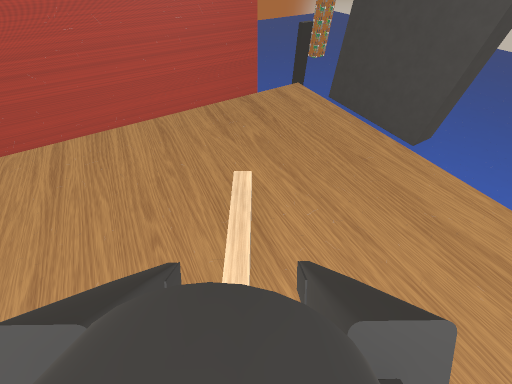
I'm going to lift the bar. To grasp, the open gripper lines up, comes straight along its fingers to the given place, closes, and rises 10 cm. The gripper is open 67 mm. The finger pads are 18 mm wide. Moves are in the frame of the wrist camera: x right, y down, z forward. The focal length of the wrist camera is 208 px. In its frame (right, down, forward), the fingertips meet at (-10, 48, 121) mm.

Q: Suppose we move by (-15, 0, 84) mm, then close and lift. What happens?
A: It's held firmly, and lifts cleanly.

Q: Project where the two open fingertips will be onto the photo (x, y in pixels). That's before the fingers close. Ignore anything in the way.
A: (197, 241) and (265, 241)

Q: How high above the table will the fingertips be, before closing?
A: 11 mm

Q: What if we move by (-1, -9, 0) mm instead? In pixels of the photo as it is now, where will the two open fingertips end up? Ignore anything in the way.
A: (180, 260) and (295, 259)

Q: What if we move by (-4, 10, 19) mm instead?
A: (185, 279) and (285, 278)
